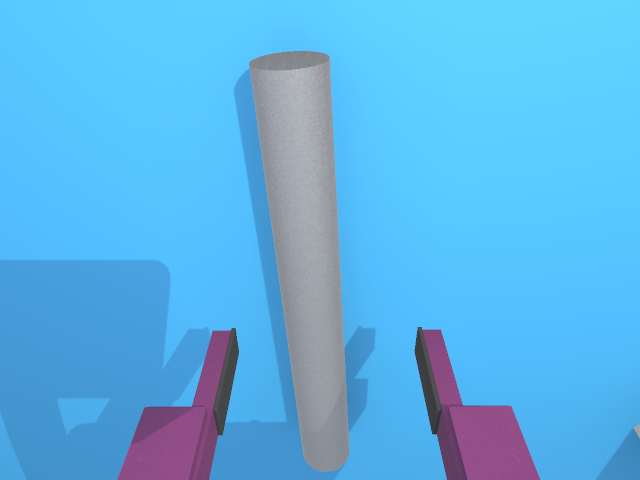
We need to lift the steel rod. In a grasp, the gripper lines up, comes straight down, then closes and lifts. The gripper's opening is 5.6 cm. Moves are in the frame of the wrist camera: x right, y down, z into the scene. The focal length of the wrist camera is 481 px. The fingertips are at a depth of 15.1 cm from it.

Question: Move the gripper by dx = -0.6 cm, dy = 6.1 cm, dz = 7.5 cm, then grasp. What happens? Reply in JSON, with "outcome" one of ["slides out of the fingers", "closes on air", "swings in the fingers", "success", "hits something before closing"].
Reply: {"outcome": "swings in the fingers"}

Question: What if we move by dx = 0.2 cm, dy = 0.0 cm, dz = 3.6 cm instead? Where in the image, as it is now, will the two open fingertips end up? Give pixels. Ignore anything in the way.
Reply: (258, 320) and (402, 319)

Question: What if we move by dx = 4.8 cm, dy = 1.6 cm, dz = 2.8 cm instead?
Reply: (379, 367) and (530, 366)
